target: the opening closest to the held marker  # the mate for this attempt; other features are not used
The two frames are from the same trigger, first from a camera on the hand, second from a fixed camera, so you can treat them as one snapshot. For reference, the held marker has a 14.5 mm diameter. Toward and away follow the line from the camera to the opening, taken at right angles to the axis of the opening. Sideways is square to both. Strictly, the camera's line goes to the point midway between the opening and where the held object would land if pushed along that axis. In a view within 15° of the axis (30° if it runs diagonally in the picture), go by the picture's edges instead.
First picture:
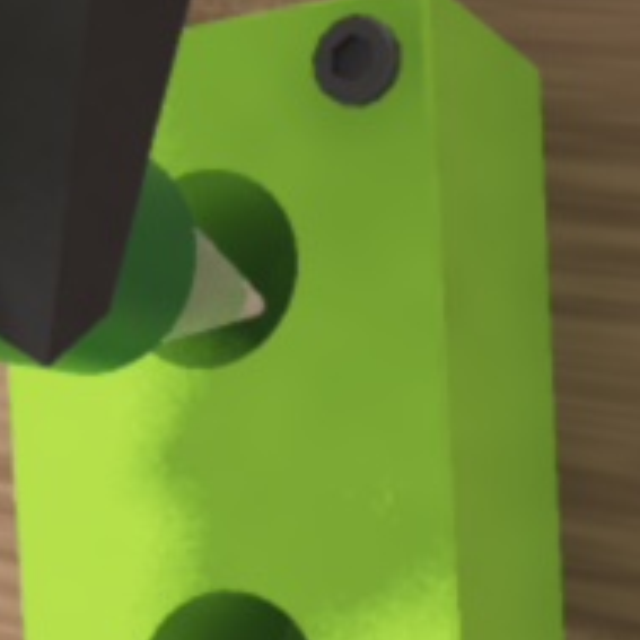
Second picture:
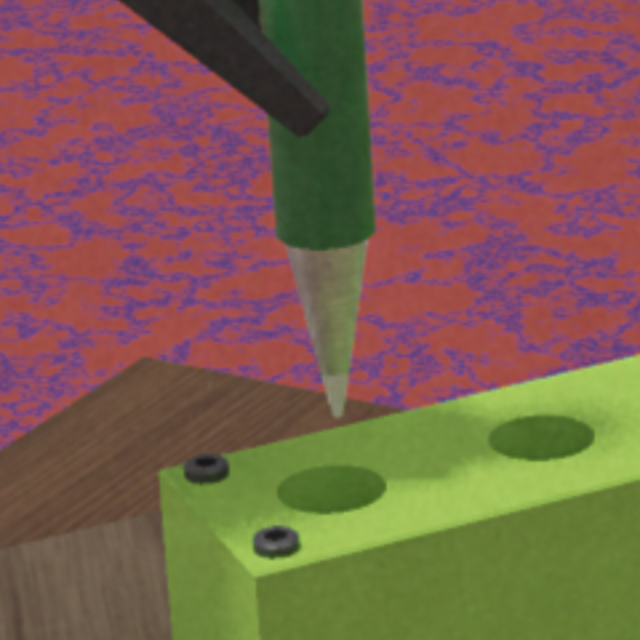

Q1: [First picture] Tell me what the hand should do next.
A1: Shift the held marker 1.5 mm toward the top of the picture and 8.2 mm away from the viewer. Then slide it straight in.
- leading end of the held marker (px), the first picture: (254, 305)
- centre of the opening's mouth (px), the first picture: (204, 269)
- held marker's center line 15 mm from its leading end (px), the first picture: (176, 283)
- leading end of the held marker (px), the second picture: (337, 414)
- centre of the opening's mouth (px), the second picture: (331, 489)
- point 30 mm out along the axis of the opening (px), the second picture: (319, 296)
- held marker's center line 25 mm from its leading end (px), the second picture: (327, 255)
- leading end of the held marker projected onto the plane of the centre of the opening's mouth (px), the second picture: (340, 463)
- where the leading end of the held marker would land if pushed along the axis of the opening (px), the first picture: (290, 315)
